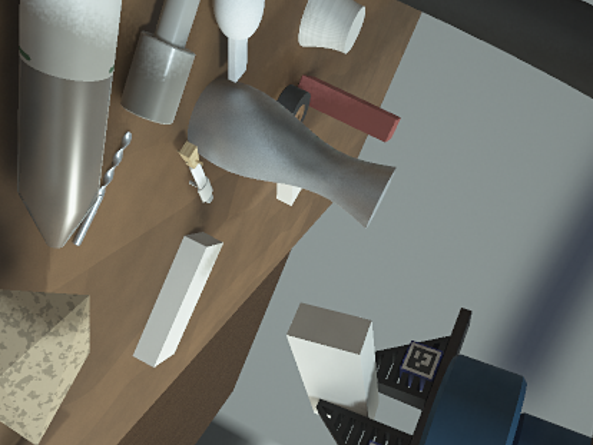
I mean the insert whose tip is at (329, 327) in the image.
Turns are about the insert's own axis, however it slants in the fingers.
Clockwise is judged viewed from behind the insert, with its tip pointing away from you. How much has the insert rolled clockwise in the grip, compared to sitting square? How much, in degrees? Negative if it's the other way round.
6
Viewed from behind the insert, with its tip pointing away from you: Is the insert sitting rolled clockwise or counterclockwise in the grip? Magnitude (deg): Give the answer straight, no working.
Clockwise, 6°
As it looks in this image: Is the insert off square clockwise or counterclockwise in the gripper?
Counterclockwise
